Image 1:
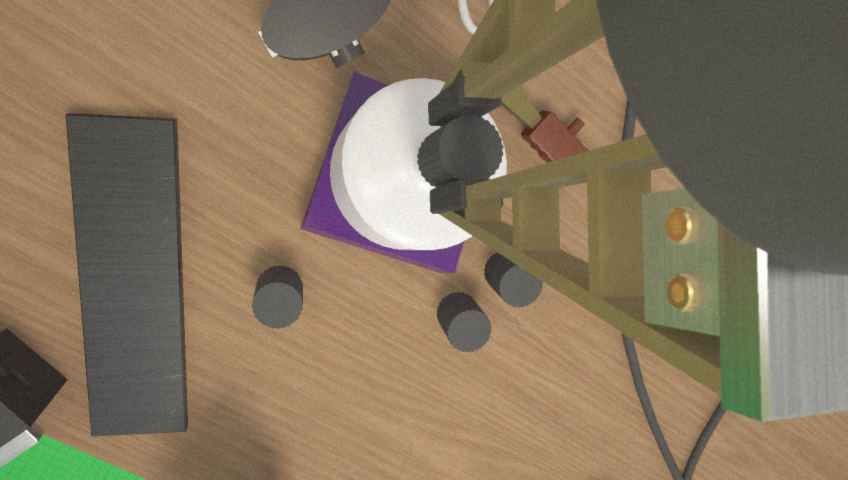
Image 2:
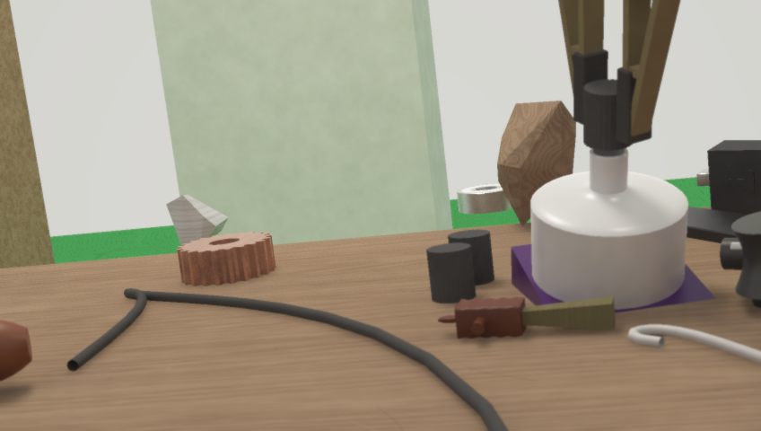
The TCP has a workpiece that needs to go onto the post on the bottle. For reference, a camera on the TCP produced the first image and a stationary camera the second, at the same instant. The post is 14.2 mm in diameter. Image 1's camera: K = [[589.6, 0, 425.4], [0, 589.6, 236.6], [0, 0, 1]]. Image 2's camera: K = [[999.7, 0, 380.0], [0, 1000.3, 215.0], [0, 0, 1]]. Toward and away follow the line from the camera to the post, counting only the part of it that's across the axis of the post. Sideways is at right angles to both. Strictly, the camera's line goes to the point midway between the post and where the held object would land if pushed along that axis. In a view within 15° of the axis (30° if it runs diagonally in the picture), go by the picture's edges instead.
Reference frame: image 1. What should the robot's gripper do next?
Move the workpiece 1.3 mm up in the image and 2.1 mm farther from the camera. Then push it straight on.
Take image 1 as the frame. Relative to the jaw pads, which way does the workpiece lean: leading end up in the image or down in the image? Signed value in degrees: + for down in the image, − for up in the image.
0
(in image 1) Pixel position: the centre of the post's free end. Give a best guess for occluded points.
(447, 154)
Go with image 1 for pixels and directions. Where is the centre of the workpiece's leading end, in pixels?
(446, 160)
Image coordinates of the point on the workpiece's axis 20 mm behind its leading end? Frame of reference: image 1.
(470, 149)
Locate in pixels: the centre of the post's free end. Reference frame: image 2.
(608, 150)
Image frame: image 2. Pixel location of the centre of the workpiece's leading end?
(608, 141)
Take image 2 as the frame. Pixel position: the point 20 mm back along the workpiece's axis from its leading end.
(609, 90)
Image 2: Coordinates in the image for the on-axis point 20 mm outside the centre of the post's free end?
(609, 99)
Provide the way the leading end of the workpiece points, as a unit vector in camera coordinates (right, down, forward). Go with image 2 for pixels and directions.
[0.08, 0.90, 0.43]
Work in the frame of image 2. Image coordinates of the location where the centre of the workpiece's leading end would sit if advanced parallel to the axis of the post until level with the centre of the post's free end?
(608, 148)
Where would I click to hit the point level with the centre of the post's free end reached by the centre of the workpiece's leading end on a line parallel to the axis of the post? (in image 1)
(443, 161)
